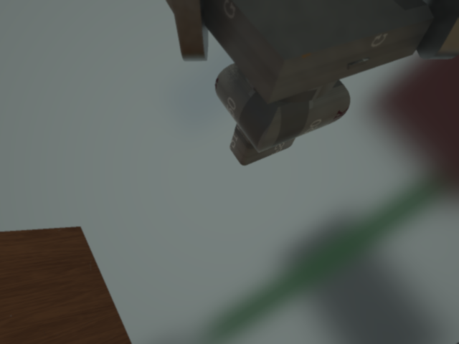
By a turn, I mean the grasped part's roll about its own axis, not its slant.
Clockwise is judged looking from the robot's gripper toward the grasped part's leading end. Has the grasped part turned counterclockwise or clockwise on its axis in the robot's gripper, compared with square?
Counterclockwise

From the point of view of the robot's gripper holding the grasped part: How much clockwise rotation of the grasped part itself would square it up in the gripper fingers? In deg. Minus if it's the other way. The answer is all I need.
+32
